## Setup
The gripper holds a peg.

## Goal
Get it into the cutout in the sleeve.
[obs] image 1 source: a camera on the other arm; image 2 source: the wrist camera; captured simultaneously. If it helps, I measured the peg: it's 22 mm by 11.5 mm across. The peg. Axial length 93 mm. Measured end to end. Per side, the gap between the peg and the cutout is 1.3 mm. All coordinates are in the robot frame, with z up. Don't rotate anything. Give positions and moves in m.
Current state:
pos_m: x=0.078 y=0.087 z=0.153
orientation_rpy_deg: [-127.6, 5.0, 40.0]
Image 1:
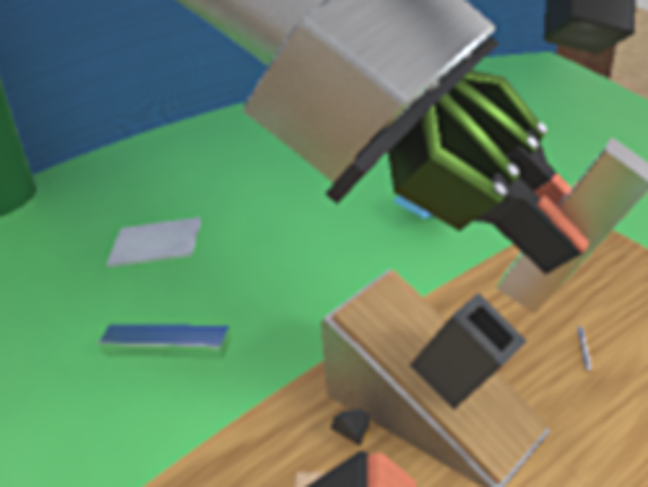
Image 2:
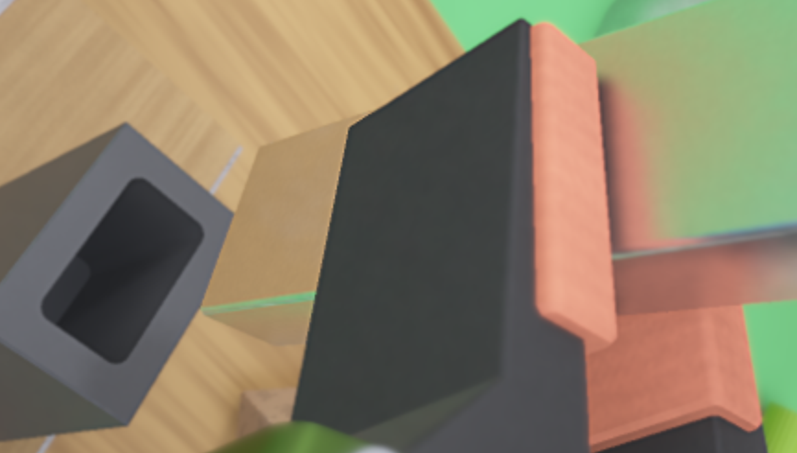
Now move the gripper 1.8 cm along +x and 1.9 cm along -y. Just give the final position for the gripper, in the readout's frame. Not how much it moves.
x=0.096 y=0.068 z=0.153
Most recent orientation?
[-127.6, 5.0, 40.0]
